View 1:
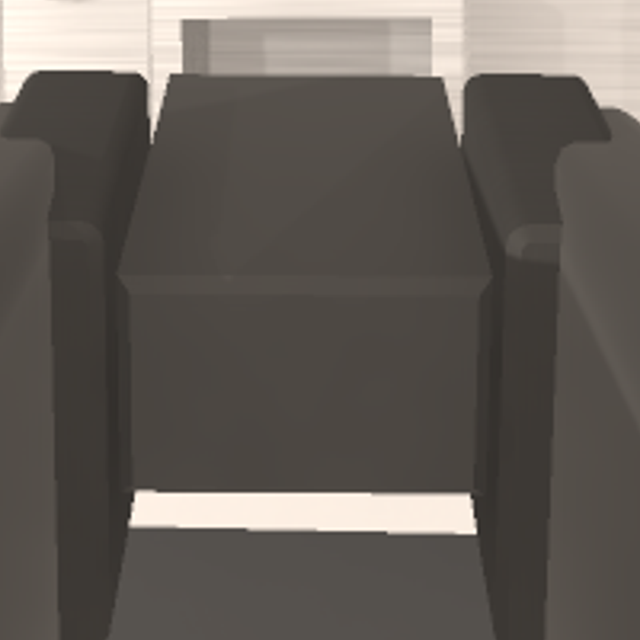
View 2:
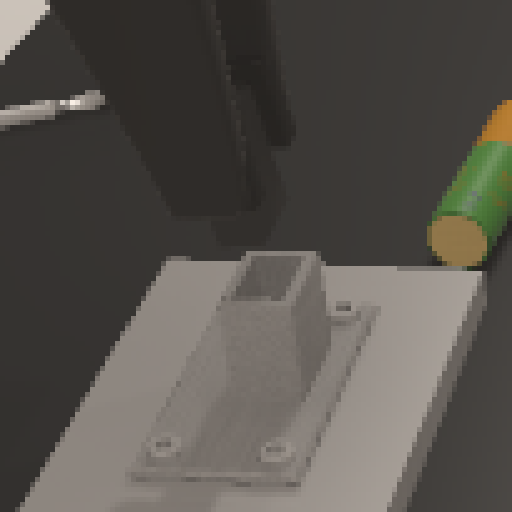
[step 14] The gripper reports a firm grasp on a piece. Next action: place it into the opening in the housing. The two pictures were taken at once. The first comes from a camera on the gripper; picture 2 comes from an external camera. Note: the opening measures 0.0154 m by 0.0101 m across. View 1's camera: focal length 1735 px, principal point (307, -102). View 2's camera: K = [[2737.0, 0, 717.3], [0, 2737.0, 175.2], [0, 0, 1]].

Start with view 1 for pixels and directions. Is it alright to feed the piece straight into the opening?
No. Swing the piece's rear end 5° left and 8° up in the image, pivoting on its tip. Move the piece 0.9 mm left and 0.7 mm up in the image. Then push it straight in.
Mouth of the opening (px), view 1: (307, 99)
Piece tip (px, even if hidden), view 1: (305, 153)
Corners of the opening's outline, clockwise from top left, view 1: (181, 18), (432, 18), (433, 181), (183, 180)
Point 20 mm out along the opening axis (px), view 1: (274, 171)
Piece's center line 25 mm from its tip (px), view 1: (303, 367)
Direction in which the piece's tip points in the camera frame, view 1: [0.00, -0.20, 0.98]
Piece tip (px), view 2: (254, 224)
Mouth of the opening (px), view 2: (268, 277)
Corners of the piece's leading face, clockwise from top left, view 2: (245, 205), (285, 202), (264, 244), (223, 247)
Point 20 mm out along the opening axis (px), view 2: (254, 186)
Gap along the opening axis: 12.2 mm
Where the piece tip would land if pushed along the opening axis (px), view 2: (263, 279)
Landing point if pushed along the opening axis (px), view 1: (322, 111)

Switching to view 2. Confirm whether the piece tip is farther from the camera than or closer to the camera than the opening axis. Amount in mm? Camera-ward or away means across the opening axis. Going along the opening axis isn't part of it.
Closer, 0.6 mm
